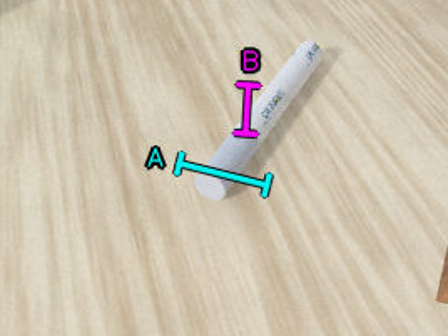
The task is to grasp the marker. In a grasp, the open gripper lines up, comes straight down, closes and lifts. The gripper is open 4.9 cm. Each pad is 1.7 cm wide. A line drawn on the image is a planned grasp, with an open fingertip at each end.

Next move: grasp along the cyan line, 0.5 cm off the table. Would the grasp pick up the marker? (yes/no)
yes
